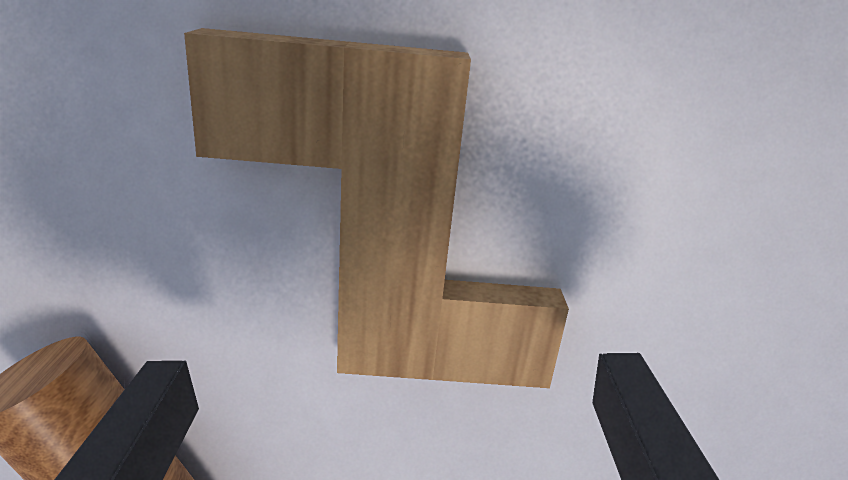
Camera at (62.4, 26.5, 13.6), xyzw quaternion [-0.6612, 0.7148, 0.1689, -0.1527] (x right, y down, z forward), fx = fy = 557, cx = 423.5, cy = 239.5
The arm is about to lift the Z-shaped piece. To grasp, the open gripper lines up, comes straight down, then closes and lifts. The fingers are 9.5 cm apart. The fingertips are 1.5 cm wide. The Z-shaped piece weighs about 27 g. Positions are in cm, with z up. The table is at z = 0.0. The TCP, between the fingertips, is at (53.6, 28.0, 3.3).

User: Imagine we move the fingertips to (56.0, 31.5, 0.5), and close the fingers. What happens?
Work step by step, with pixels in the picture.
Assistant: Open fingertips: (78, 251) and (434, 244)
Their height above the table: 0.5 cm
Way in: a finger hits the Z-shaped piece at (434, 227).
Answer: A finger hits the Z-shaped piece on the way in.
